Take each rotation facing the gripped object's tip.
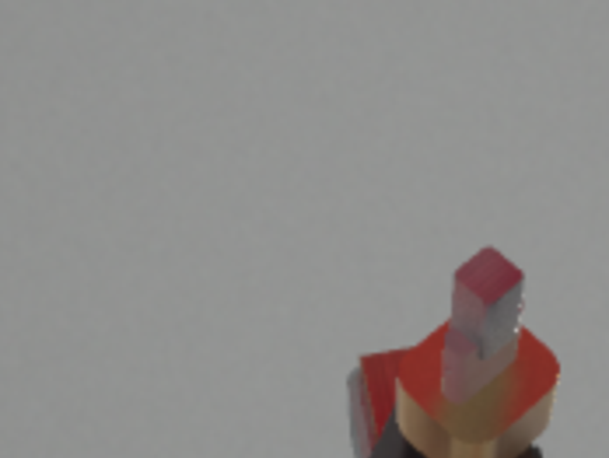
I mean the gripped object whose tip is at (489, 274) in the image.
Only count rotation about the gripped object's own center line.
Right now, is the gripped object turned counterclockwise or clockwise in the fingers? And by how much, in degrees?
Counterclockwise, 31.8°
